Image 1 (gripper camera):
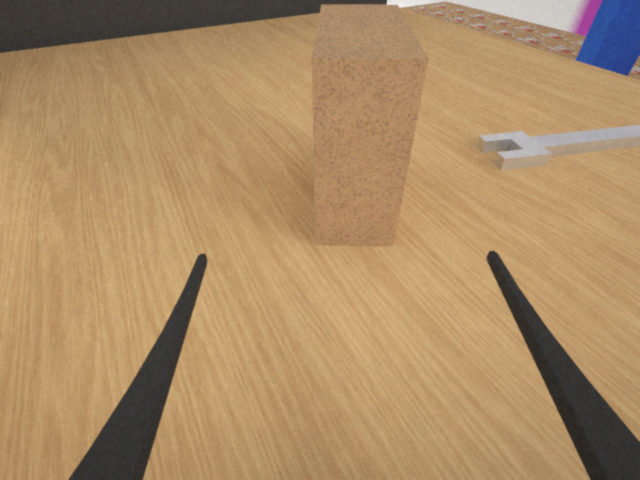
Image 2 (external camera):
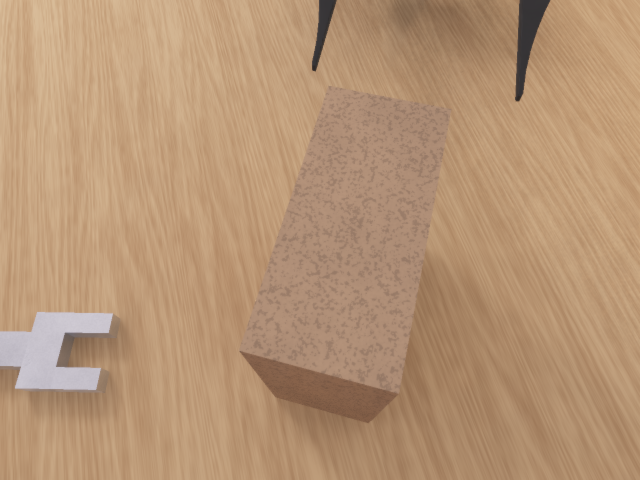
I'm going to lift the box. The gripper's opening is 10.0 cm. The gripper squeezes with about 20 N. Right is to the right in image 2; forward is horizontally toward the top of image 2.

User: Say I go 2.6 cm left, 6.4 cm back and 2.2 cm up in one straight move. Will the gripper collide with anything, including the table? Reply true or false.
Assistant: false
